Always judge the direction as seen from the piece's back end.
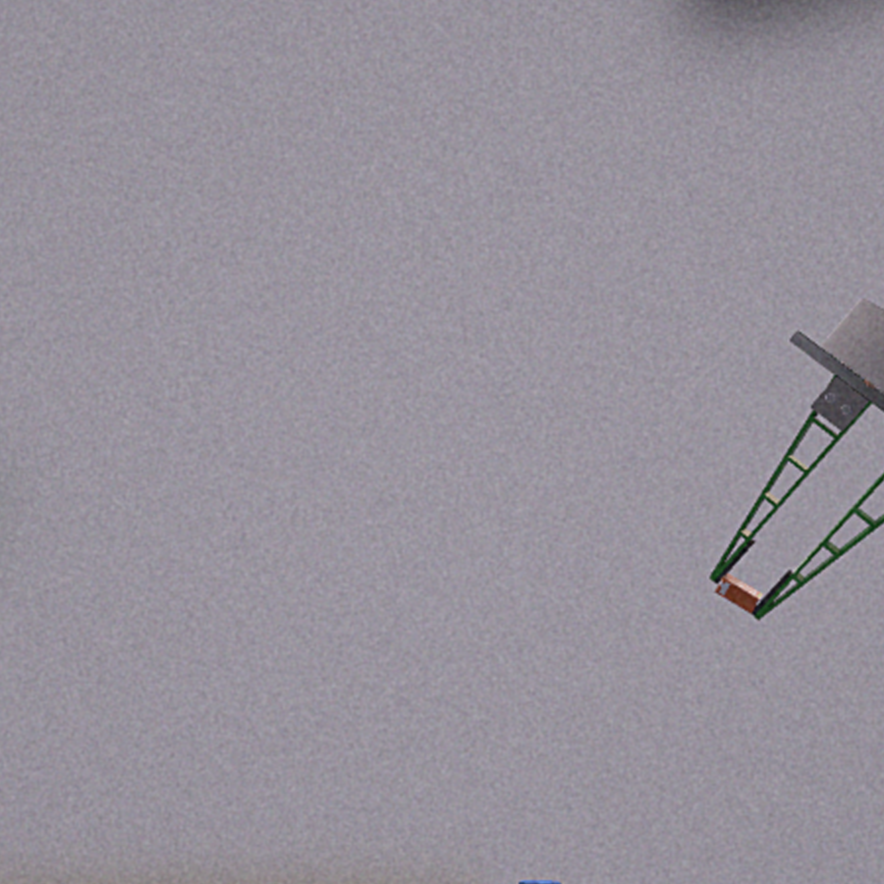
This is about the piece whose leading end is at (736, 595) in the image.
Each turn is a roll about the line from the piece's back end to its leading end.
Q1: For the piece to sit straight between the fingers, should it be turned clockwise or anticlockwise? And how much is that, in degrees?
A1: anticlockwise, 10 degrees
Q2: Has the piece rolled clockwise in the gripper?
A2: yes
